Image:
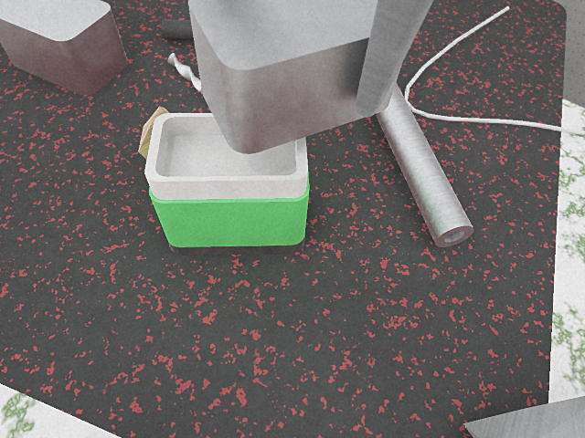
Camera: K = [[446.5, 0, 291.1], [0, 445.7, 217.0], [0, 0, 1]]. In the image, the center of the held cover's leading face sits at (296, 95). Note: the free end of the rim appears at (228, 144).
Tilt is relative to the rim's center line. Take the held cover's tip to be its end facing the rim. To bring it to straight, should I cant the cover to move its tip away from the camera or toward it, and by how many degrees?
Tip toward the camera, 2°
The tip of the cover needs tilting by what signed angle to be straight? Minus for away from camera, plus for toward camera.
+2°
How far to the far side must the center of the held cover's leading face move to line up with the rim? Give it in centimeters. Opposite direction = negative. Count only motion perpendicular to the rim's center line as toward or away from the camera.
-1.16
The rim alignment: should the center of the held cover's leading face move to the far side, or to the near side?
near side
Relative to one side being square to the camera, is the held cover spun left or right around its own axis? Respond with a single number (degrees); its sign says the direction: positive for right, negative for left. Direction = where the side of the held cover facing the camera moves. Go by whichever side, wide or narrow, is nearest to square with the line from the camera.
29
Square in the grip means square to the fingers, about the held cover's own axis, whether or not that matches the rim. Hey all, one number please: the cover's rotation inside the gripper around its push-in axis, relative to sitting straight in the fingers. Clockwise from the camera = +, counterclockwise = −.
31°
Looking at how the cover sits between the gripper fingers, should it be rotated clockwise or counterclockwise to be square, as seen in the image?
Counterclockwise
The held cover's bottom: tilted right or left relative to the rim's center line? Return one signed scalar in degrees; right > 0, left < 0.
-1
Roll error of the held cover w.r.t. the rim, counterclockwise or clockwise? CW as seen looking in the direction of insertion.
counterclockwise
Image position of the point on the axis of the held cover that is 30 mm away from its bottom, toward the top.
(302, 21)
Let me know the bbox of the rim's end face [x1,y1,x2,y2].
[142, 112, 308, 181]
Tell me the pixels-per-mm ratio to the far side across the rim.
2.0
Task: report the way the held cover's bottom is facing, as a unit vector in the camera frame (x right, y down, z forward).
[-0.05, 0.52, 0.85]
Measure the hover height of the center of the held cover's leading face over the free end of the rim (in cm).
1.24 cm
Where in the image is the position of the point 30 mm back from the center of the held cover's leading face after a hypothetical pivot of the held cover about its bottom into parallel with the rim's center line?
(300, 18)
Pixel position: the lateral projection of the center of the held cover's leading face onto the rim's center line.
(225, 119)
